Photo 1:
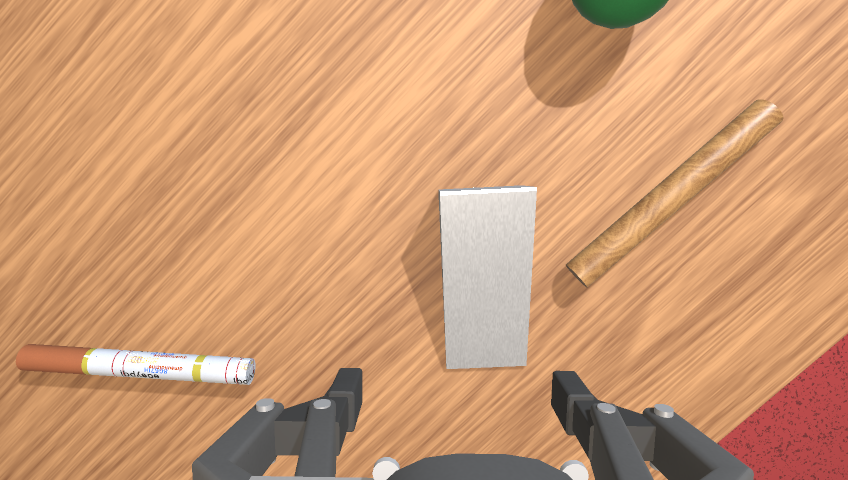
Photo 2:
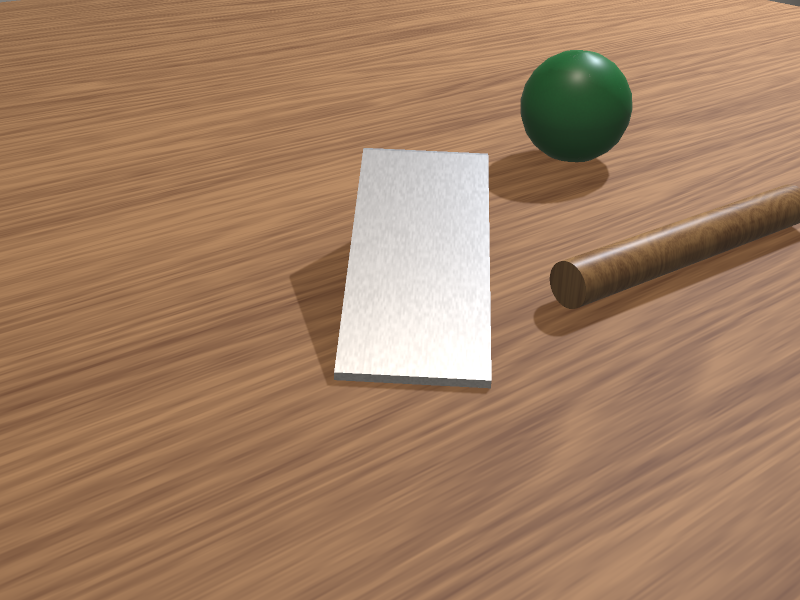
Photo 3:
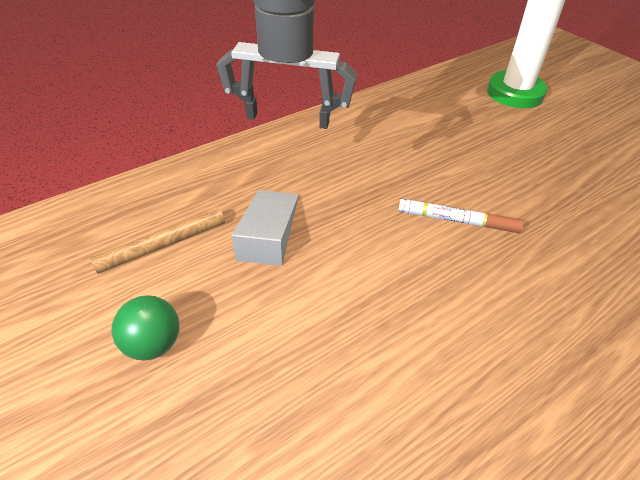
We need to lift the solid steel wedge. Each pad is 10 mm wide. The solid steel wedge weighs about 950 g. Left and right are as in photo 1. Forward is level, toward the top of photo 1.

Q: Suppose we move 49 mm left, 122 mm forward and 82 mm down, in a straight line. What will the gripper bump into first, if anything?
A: Nothing
